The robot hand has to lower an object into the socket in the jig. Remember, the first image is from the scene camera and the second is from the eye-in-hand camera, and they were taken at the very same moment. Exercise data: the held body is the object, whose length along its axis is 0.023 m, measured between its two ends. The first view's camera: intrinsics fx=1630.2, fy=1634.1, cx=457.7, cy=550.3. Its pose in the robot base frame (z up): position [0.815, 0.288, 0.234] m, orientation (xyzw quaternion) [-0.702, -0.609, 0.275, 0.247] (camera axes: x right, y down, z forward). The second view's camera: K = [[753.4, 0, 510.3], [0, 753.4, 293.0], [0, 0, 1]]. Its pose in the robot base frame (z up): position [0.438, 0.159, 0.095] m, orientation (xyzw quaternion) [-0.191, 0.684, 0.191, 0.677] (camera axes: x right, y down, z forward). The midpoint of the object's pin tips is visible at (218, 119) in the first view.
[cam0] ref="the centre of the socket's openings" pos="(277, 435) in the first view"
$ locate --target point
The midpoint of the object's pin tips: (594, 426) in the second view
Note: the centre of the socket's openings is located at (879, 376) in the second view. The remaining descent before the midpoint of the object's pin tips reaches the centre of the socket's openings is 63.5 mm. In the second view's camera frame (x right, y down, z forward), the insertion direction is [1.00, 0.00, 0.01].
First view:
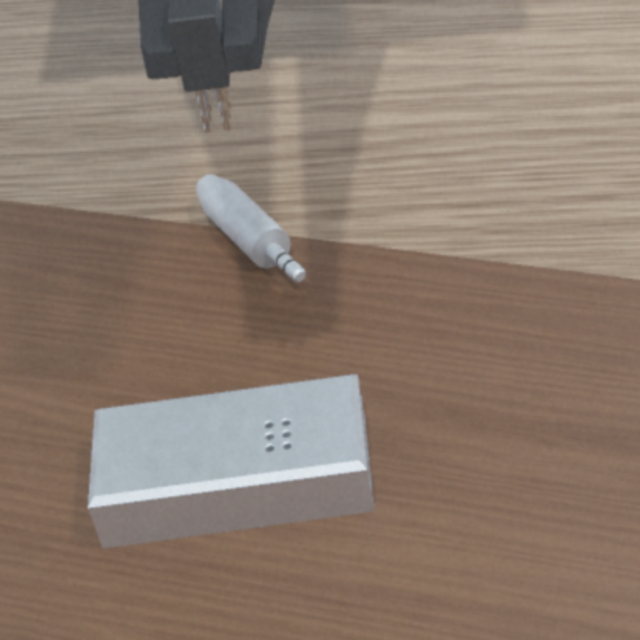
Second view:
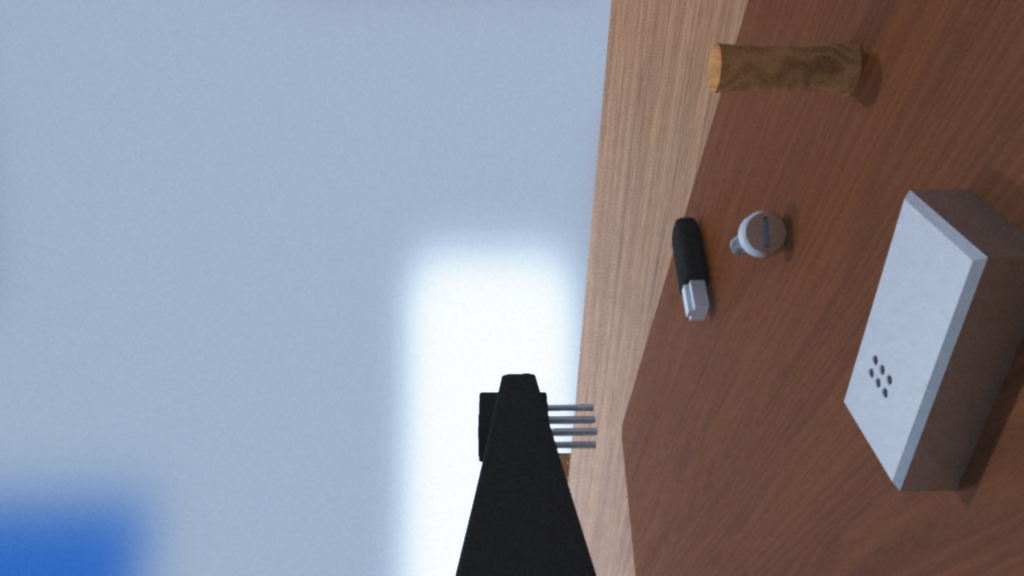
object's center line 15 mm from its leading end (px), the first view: (201, 43)
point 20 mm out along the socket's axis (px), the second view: (787, 376)
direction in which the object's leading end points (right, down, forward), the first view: [0.08, 0.68, 0.73]
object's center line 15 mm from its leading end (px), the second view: (518, 426)
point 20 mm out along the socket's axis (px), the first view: (260, 359)
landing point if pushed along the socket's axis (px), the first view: (276, 385)
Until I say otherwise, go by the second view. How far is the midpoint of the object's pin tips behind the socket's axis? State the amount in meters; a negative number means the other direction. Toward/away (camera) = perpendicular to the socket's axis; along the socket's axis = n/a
-0.0118
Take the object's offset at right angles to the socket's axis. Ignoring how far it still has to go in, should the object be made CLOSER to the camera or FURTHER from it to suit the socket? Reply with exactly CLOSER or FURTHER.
FURTHER
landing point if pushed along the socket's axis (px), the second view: (912, 424)
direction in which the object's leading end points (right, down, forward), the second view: [1.00, 0.00, 0.01]
